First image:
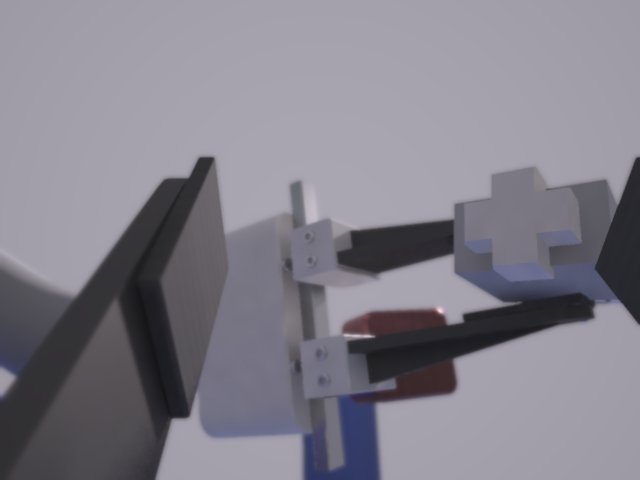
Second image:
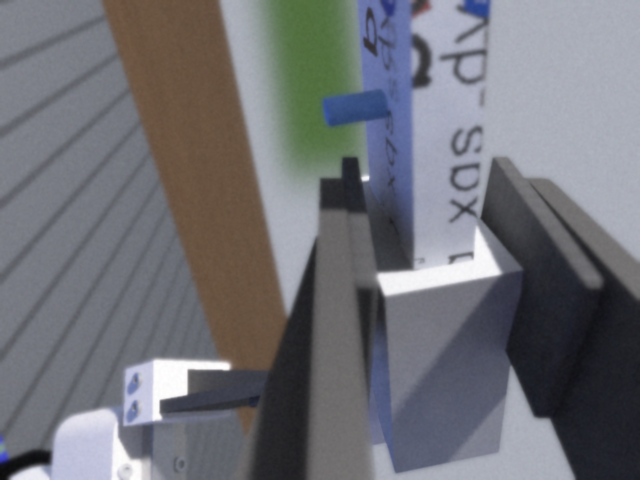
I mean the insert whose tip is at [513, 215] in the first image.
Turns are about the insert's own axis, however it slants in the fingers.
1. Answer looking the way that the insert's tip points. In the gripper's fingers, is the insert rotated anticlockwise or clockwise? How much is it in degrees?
8° anticlockwise
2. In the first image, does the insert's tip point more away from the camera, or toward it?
toward
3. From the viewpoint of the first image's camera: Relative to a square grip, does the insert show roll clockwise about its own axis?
yes
